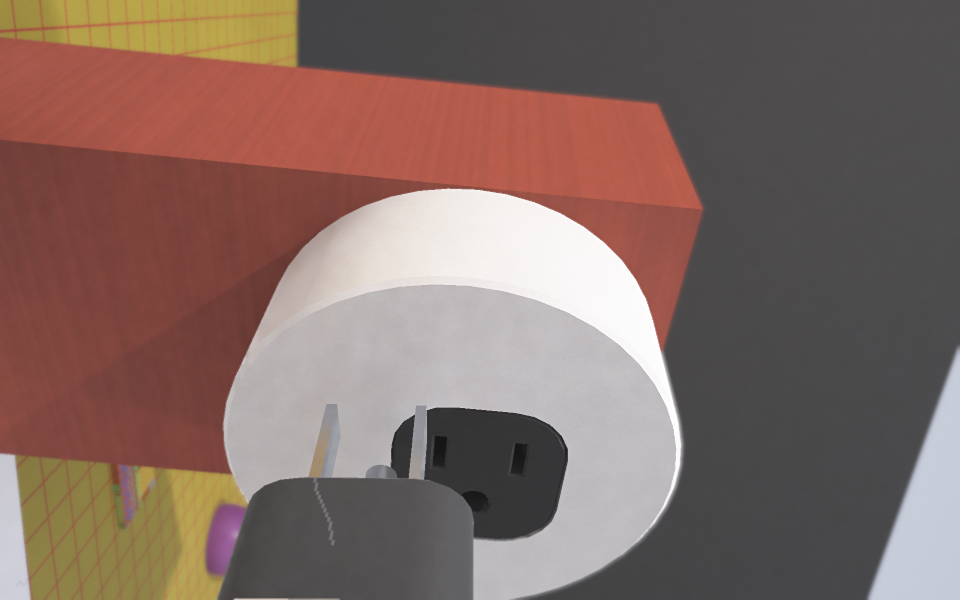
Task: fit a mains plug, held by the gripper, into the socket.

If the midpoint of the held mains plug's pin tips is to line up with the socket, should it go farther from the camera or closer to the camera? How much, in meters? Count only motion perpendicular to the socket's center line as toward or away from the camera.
farther, 0.0105 m

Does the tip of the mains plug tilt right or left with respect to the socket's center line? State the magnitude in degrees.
left, 2°

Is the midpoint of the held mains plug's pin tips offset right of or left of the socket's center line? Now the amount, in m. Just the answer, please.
left, 0.0155 m

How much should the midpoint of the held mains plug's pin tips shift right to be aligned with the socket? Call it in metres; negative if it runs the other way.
0.0155

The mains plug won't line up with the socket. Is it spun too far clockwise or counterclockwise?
It's spun 4° too far counterclockwise.

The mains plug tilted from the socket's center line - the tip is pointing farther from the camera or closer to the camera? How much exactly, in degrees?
farther, 2°

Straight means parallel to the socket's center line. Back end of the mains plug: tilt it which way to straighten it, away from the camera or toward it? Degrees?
Away from the camera, 2°
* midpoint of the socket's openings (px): [476, 479]
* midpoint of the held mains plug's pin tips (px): [379, 445]
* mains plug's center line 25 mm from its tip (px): [358, 591]
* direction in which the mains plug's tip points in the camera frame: [0.00, -0.55, 0.84]
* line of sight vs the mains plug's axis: 44°
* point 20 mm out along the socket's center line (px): [470, 586]
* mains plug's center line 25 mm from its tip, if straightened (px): [350, 594]
